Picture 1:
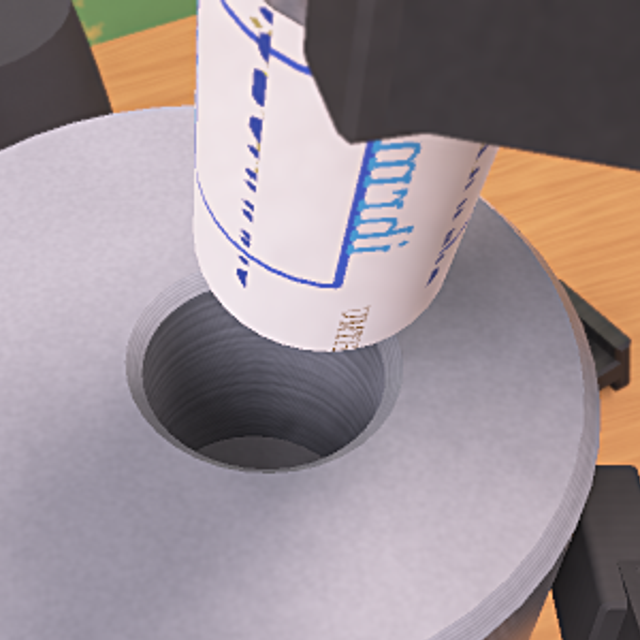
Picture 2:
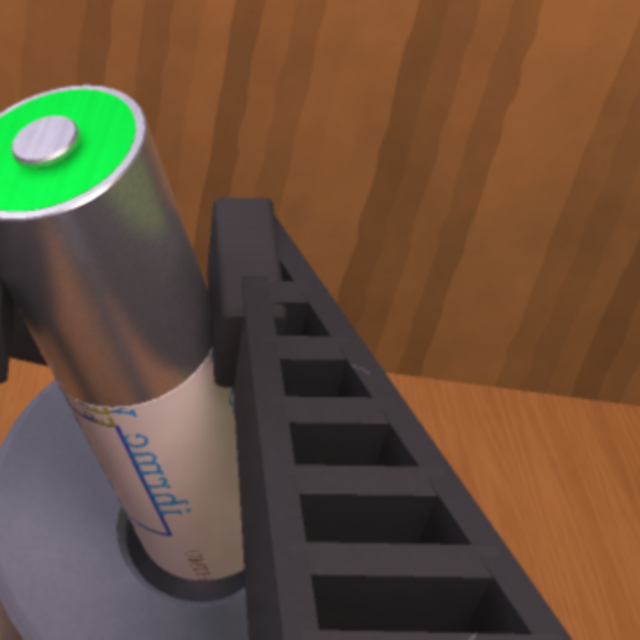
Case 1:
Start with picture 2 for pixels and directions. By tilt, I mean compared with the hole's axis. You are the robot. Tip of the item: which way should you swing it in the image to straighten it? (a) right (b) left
b

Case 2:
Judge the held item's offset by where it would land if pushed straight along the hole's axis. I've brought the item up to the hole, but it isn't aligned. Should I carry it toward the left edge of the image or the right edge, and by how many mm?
The left edge, 1.7 mm

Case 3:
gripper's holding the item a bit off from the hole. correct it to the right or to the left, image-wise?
to the left

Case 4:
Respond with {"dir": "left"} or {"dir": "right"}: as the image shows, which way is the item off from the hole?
{"dir": "right"}

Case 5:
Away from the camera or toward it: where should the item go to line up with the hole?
Away from it

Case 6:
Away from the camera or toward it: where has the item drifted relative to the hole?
Toward it

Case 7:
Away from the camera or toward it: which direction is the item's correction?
Away from the camera.
